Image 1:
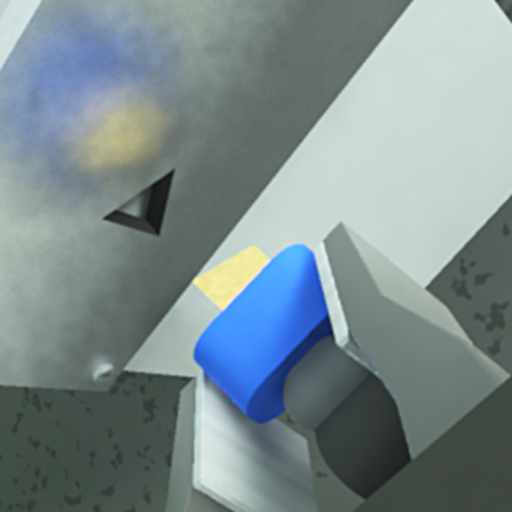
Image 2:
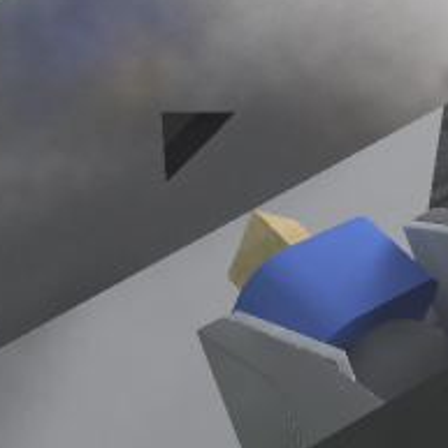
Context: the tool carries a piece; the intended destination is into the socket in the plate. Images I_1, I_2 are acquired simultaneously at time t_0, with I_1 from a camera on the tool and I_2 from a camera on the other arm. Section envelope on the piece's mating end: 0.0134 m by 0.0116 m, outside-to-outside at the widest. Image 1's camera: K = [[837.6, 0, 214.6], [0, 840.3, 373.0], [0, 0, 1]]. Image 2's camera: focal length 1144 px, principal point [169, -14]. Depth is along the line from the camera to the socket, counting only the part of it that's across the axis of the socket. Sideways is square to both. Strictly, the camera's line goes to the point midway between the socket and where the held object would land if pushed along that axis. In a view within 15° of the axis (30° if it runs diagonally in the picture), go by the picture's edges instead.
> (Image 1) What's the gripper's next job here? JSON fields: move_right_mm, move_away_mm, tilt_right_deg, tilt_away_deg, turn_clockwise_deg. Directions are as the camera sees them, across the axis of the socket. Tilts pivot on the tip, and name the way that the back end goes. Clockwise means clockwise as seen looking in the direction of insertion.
{"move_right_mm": -2.4, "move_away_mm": -5.4, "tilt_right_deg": -6, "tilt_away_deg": -3, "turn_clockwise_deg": -18}
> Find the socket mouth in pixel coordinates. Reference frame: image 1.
[145, 208]
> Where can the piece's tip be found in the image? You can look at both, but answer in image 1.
[221, 277]
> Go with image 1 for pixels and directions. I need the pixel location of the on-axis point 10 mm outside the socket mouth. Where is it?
[176, 245]
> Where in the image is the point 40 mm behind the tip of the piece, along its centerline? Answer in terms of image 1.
[392, 438]
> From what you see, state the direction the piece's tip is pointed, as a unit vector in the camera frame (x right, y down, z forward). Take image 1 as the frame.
[-0.64, -0.65, 0.41]
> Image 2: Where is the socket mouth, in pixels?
[188, 136]
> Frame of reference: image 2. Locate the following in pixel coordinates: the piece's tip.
[258, 234]
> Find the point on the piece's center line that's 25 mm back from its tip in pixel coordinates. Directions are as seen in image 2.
[383, 361]
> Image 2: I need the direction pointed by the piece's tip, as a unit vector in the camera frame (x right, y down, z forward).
[-0.61, -0.54, 0.58]
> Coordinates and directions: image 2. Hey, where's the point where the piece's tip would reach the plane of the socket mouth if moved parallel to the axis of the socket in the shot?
[191, 161]
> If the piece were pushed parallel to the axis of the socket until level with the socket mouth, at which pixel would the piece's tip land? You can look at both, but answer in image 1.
[168, 214]
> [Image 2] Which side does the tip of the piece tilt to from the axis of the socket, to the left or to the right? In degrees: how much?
Left, 2°
